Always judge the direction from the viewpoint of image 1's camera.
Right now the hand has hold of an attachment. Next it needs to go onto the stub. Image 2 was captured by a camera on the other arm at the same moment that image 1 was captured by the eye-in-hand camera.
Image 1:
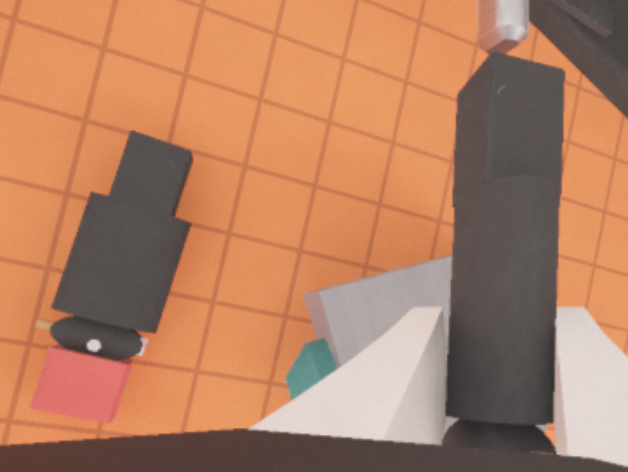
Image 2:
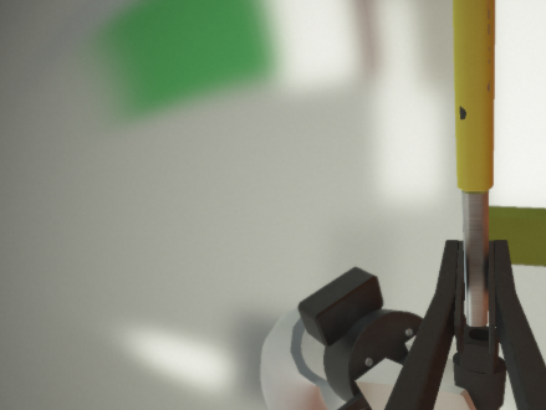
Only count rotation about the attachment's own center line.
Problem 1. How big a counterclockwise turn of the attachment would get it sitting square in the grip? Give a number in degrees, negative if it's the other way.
+26
